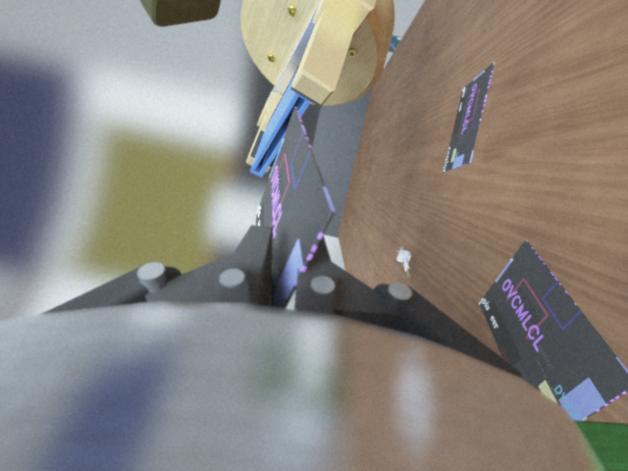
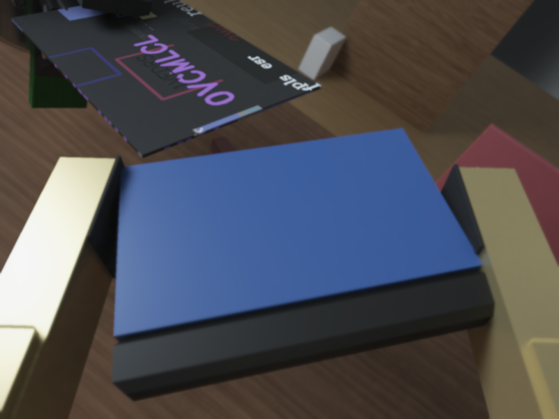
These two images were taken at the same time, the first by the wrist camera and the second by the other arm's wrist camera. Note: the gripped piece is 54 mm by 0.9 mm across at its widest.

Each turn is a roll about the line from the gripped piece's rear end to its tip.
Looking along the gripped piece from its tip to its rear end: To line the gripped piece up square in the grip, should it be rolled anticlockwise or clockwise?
clockwise
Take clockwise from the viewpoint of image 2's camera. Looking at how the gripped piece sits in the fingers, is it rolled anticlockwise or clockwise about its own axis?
anticlockwise
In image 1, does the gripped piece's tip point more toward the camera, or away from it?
away
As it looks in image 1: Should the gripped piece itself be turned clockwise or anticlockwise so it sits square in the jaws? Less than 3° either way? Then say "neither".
anticlockwise
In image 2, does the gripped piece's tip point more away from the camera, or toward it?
toward
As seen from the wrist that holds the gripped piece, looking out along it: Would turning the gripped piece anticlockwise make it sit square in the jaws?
yes
